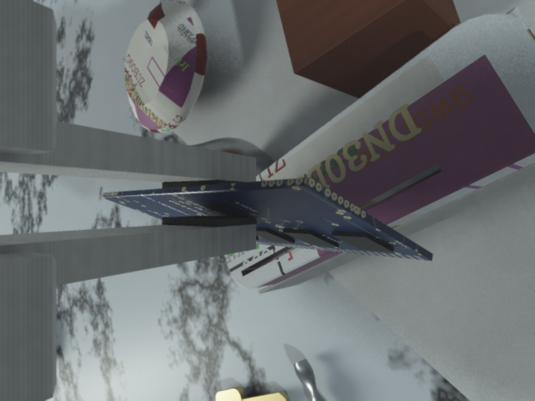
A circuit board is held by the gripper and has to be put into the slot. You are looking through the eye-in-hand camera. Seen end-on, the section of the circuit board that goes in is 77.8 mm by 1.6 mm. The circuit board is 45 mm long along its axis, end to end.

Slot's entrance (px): [321, 231]
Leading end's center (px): [299, 245]
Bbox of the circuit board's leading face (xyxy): [221, 236, 425, 260]
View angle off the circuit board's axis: 43°
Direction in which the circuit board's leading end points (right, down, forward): [0.69, 0.34, 0.64]
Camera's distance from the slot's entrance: 12.3 cm
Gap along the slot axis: 9.1 mm
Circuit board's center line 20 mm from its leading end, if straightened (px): [250, 251]
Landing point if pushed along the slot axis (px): [318, 243]
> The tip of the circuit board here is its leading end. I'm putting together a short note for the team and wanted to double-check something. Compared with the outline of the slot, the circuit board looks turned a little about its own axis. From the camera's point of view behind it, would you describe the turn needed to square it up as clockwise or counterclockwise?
Counterclockwise
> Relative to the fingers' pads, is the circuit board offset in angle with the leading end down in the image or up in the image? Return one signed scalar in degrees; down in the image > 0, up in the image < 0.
20
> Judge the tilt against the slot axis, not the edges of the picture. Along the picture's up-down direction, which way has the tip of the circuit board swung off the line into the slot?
Downward
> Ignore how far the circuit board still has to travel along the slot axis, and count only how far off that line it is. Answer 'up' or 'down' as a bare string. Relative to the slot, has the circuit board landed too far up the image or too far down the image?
down
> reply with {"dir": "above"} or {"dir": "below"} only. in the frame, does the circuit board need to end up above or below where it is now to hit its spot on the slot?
{"dir": "above"}
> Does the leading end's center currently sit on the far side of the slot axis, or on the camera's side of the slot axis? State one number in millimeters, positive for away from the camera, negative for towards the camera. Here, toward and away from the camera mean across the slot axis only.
1.6
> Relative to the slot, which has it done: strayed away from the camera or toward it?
away
